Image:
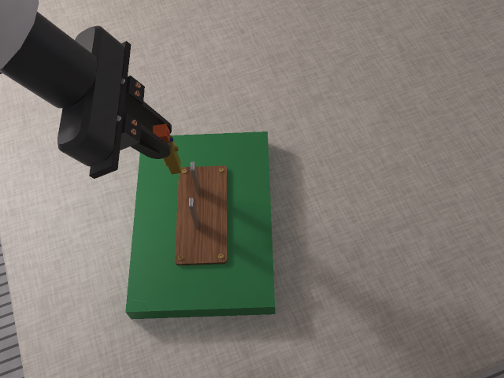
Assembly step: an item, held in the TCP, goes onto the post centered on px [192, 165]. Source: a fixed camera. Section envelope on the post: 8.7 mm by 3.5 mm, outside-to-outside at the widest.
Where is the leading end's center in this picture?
[176, 167]

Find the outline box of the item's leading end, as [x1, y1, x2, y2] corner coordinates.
[170, 159, 181, 174]

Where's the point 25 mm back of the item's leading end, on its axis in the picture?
[169, 152]

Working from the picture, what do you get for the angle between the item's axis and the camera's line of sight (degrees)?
34

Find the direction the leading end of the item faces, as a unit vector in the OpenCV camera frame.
[0.10, 0.47, 0.87]

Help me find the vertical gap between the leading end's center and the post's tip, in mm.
0.5

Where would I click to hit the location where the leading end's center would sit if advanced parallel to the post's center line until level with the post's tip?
[176, 167]

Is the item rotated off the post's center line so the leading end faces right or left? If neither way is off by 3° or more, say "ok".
Right

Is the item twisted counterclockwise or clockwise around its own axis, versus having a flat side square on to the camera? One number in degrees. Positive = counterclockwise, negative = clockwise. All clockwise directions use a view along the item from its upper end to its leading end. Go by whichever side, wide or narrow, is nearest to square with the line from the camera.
-18

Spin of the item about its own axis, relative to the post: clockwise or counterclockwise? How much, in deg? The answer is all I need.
5° counterclockwise

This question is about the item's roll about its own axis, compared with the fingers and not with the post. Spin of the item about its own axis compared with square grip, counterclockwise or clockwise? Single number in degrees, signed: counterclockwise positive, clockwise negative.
5
